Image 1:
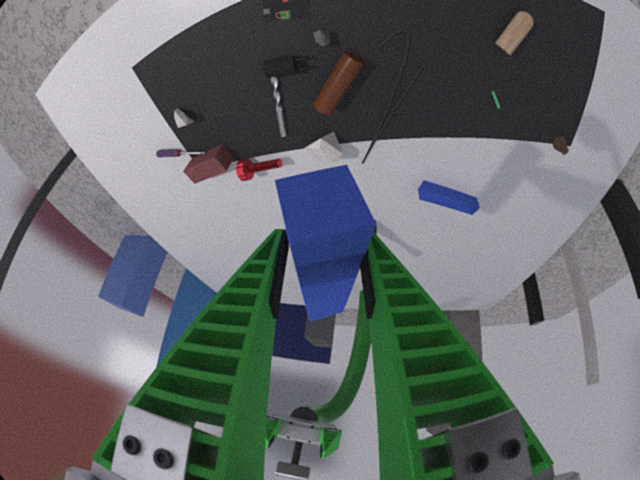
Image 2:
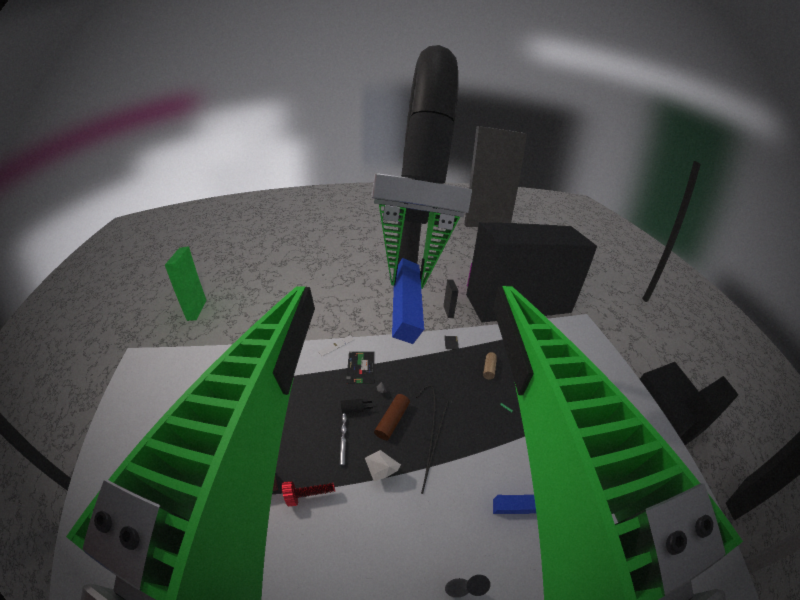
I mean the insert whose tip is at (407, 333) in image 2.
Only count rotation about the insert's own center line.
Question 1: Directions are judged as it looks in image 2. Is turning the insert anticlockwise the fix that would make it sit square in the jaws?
yes
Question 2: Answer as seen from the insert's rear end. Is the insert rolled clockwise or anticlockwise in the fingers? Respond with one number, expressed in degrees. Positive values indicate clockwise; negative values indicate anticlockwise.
-17
